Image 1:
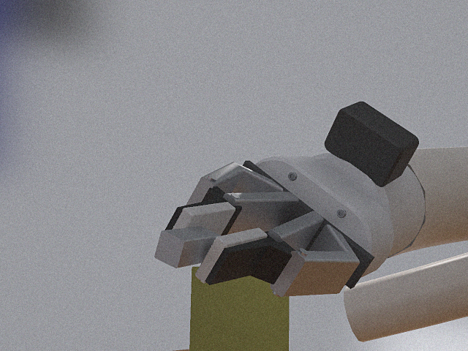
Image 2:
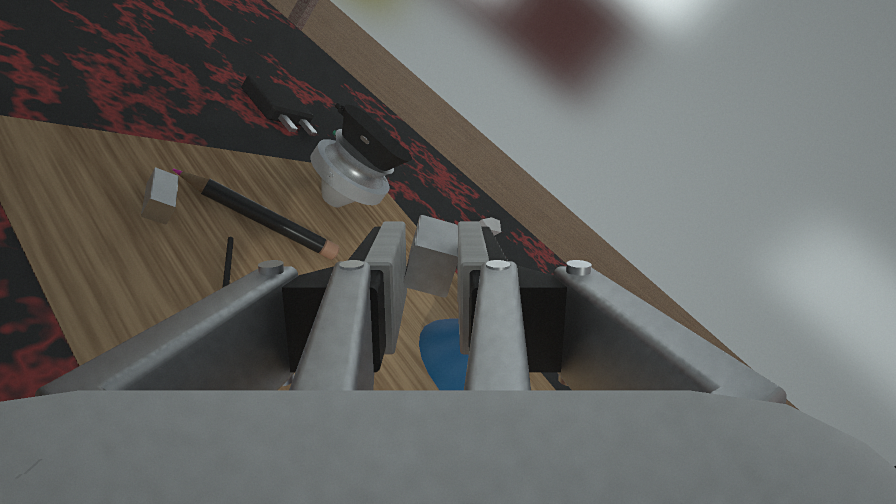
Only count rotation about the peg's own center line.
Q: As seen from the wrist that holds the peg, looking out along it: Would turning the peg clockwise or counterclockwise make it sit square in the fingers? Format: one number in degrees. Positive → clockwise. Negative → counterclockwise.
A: -16
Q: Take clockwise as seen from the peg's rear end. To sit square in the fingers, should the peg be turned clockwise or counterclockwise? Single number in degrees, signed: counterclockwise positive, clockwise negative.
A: 16
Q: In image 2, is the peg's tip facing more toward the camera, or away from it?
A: Away
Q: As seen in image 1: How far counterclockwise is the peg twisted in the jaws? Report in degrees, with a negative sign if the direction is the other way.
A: 16
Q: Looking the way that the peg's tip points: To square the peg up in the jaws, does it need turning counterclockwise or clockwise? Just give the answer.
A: Counterclockwise
